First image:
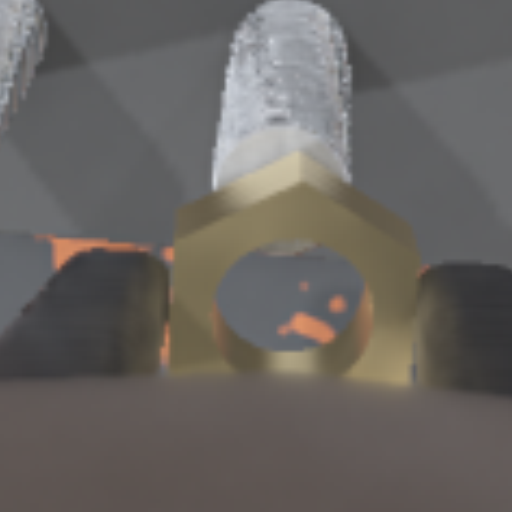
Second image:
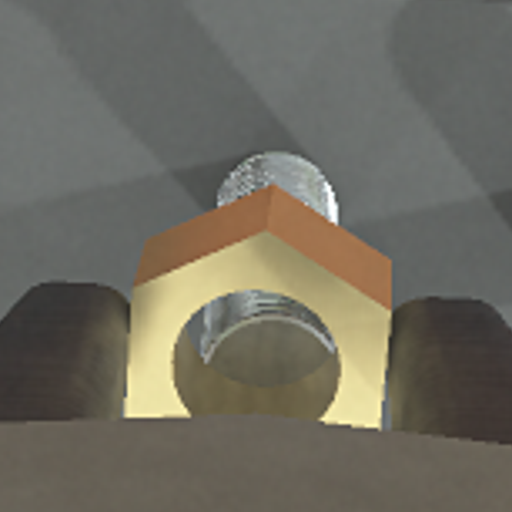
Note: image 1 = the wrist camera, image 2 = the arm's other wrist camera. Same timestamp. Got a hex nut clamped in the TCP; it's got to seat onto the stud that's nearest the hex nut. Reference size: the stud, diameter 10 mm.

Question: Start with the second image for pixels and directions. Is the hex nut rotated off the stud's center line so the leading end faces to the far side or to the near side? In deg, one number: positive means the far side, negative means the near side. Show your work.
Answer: Leading end at x=263, y=313
10 mm back along its center line: x=254, y=378
If it were straight, that would be at x=261, y=370
The difference has a component of 9.1 px to the far side
At about 15.15 px/mm, that's 9.1 / 15.15 = 0.6 mm
Its rear end leans asin(0.6 / 10) = 3° that way, so its leading end points to the near side
Answer: -3

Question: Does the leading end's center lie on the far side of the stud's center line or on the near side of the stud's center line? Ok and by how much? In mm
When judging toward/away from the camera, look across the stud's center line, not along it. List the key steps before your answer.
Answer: The second image: leading end at x=263, y=313, stud at x=271, y=383
The first image: leading end at x=288, y=279, stud at x=281, y=192
Let g be the gap along the axis, d the offset away from the second image's camera, and s the offset to the right in the second image
s ≈ -0.7 mm
In the second image it looks -4.5 mm out along the axis: 0.37 g + 0.93 d + 0.01 s = -4.5
In the first image it looks 6.0 mm out along the axis: 0.31 g - 0.95 d + 0.03 s = 6.0
Solving: g = 2.1 mm, d = -5.7 mm
Answer: 5.7 mm to the near side

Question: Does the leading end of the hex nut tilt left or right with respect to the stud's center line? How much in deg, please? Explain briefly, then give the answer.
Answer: Leading end at x=263, y=313
10 mm back along its center line: x=254, y=378
If it were straight, that would be at x=261, y=370
The difference has a component of 7.2 px left
At about 16.22 px/mm, that's 7.2 / 16.22 = 0.4 mm
Its rear end leans asin(0.4 / 10) = 2° that way, so its leading end points right
Answer: 2 deg right
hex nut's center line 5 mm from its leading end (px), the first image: x=290, y=301
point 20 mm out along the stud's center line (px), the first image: x=274, y=294
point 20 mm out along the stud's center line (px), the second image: x=268, y=510
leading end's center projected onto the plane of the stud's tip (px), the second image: x=264, y=303
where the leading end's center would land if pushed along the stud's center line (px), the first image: x=288, y=269

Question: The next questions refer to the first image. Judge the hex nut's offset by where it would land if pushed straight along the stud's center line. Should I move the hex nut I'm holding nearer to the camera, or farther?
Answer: I should move it nearer.

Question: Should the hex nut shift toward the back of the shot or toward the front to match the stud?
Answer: Toward the front
